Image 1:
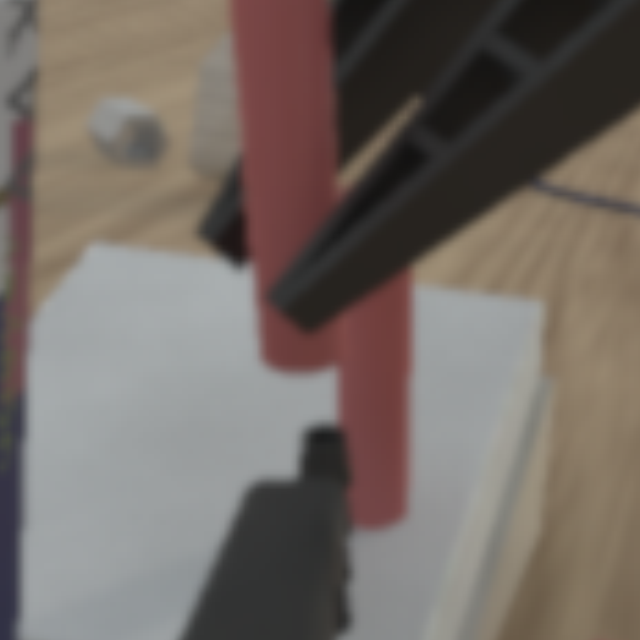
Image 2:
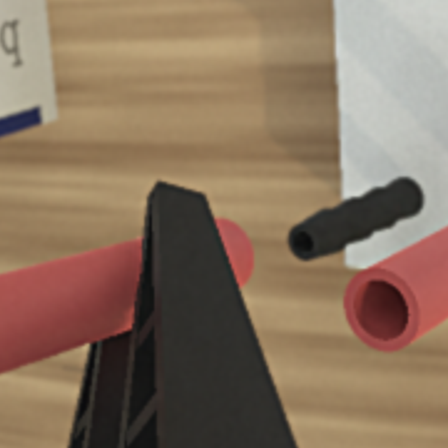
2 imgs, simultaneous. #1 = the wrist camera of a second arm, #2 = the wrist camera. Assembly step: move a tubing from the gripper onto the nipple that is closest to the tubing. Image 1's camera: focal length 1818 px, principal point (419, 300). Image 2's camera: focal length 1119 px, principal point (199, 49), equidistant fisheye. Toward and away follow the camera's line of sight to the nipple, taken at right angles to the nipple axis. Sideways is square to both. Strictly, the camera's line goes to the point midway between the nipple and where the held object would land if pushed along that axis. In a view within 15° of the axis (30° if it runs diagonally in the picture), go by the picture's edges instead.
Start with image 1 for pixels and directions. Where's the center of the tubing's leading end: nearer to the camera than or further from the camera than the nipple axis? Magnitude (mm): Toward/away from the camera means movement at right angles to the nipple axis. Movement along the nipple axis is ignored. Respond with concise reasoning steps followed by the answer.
Image 1: leading end at (304, 356), nipple at (324, 435)
Image 2: leading end at (223, 254), nipple at (303, 242)
Let g be the gap along the axis, d the offset away from image 1's camera, and s the offset to the right in image 1
s ≈ -2.0 mm
In image 1 it looks 8.0 mm out along the axis: 0.82 g + 0.57 d = 8.0
In image 2 it looks 9.1 mm out along the axis: 0.62 g - 0.77 d + 0.14 s = 9.1
Solving: g = 11.7 mm, d = -2.8 mm
Answer: 2.8 mm nearer
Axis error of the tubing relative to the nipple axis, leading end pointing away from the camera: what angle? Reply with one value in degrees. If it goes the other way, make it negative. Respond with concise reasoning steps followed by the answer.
If it were straight, the tubing would be seen about 58° from end-on
It's seen about 64° from end-on
Its back end leans 64 - 58 = 6° further from the camera, so its leading end points nearer to the camera
Answer: -6
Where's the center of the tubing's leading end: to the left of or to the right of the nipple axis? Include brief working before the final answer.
Leading end at (304, 356), nipple at (324, 435)
Gap along the axis ≈ 11.7 mm
Pushed straight on, it lands at (305, 450)
Its miss has a component of 18.8 px to the left
Scale that way ≈ 9.61 px/mm
Offset = 18.8 / 9.61 = 2.0 mm
Answer: left
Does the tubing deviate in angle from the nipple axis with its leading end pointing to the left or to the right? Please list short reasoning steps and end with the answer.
Leading end at (304, 356)
30 mm back along its center line: (283, 71)
If it were straight, that would be at (301, 82)
The difference has a component of 18.5 px to the left
At about 10.82 px/mm, that's 18.5 / 10.82 = 1.7 mm
Its back end leans asin(1.7 / 30) = 3° that way, so its leading end points to the right
Answer: right
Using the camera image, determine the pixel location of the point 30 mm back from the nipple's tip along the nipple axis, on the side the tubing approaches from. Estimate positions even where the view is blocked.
(323, 181)
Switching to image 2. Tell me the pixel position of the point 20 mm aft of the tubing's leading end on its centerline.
(114, 289)
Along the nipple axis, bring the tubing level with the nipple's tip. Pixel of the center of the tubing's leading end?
(281, 231)
